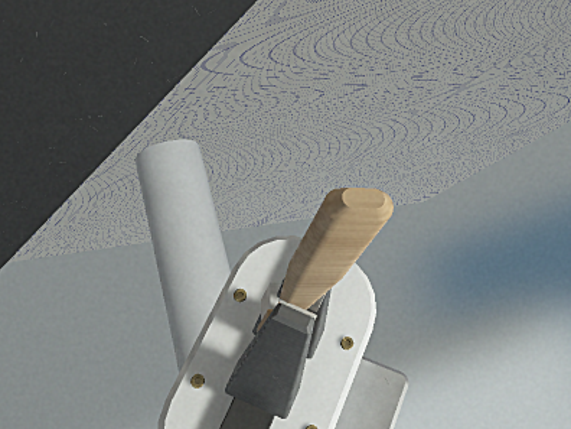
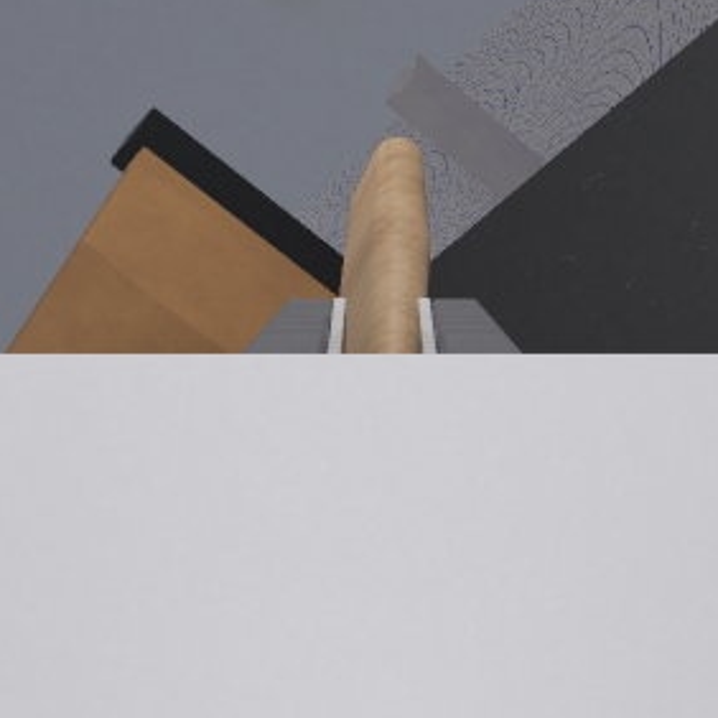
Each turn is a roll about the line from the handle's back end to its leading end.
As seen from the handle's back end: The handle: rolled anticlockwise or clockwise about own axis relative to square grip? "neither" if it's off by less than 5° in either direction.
Clockwise
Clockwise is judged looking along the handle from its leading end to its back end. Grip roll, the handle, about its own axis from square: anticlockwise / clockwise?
Anticlockwise
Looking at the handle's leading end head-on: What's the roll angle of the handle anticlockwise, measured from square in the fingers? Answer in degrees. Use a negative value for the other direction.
25
